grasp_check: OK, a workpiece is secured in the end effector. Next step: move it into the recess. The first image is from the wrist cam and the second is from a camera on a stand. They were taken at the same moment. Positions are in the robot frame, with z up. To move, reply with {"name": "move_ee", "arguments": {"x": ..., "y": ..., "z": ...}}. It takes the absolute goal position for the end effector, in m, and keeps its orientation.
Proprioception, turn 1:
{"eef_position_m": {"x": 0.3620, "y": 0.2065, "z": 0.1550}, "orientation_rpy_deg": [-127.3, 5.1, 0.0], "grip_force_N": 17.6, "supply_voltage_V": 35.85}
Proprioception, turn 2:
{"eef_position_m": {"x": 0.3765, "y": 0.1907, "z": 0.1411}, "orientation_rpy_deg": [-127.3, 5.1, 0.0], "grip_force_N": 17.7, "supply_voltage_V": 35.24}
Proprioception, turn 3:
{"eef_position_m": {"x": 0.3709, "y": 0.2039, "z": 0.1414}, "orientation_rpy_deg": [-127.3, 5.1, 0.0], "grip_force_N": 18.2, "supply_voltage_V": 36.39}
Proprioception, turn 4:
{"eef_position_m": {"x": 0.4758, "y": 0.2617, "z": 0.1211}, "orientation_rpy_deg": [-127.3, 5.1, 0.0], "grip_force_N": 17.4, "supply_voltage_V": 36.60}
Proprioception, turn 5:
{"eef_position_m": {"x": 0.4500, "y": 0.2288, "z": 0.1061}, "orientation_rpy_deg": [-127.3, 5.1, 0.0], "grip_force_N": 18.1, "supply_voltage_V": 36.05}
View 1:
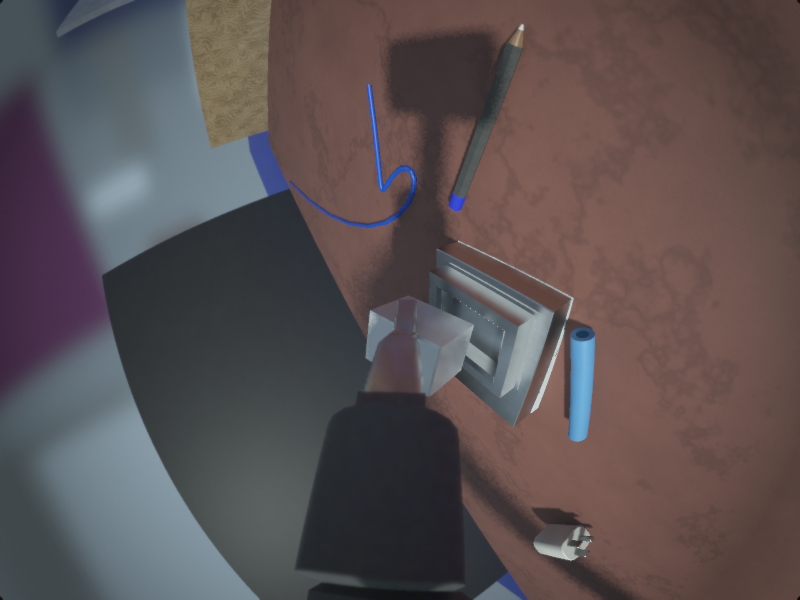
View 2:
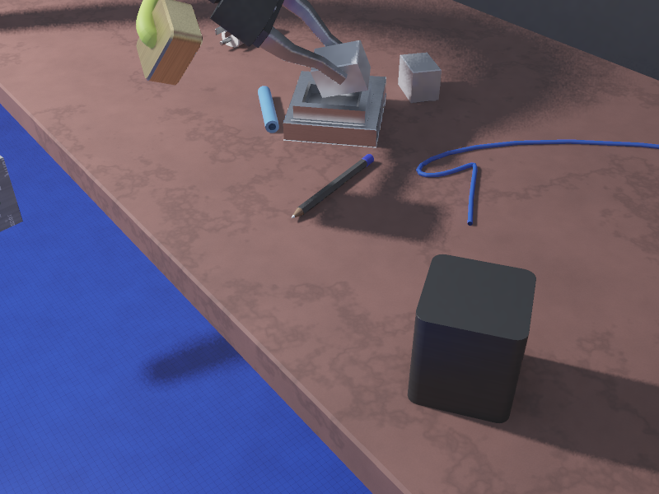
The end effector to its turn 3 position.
{"name": "move_ee", "arguments": {"x": 0.3709, "y": 0.2039, "z": 0.1414}}
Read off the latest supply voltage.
36.05 V
